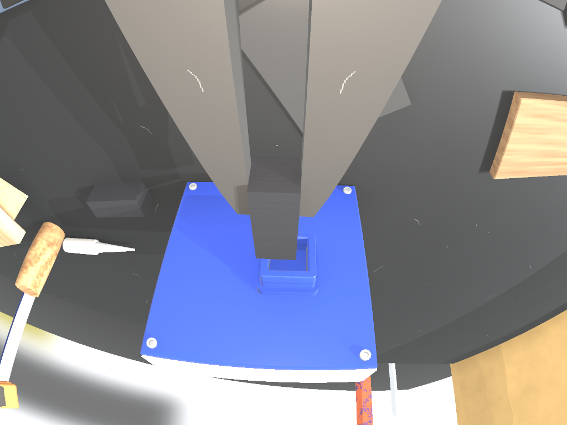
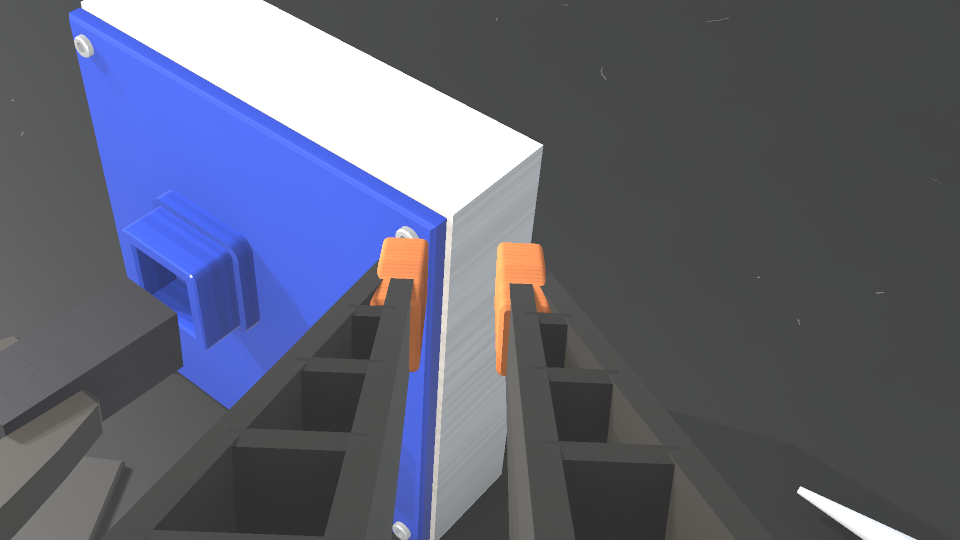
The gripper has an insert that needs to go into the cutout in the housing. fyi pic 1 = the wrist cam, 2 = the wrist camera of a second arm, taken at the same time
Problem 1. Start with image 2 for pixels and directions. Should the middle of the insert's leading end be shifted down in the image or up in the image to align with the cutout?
Up
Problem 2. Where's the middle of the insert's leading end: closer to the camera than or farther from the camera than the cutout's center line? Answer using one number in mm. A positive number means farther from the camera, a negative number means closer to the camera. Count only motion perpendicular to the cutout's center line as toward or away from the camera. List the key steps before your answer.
Image 2: tip at (155, 321), cutout at (163, 291)
Image 1: tip at (276, 242), cutout at (288, 252)
Let g be the gap along the axis, d the offset away from image 2's camera, and s the offset downward in image 2
s ≈ 4.4 mm
In image 2 it looks 5.3 mm out along the axis: 0.92 g + 0.39 d = 5.3
In image 1 it looks -5.2 mm across the axis (right is positive): 0.64 d - 0.77 s = -5.2
Solving: g = 7.0 mm, d = -2.8 mm
Answer: -2.8
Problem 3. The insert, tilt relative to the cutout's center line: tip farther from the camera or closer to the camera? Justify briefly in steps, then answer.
If it were straight, the insert would be seen about 68° from end-on
It's seen about 66° from end-on
Its tail end leans 68 - 66 = 2° closer to the camera, so its tip points farther from the camera
Answer: Farther
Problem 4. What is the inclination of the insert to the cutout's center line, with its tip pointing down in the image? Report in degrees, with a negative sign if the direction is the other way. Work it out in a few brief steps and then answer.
Tip at (155, 321)
30 mm back along its center line: (38, 396)
If it were straight, that would be at (39, 401)
The difference has a component of 5.1 px up in the image
At about 4.92 px/mm, that's 5.1 / 4.92 = 1.0 mm
Its tail end leans asin(1.0 / 30) = 2° that way, so its tip points down in the image
Answer: 2
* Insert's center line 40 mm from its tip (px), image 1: (275, 178)
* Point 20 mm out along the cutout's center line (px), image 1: (289, 225)
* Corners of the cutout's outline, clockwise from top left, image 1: (270, 237), (307, 238), (307, 269), (268, 268)
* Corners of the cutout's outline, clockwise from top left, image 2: (133, 247), (184, 282), (193, 335), (144, 300)
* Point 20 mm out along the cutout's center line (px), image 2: (90, 340)
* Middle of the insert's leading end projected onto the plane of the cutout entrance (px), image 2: (179, 304)
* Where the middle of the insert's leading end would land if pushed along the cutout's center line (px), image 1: (277, 251)
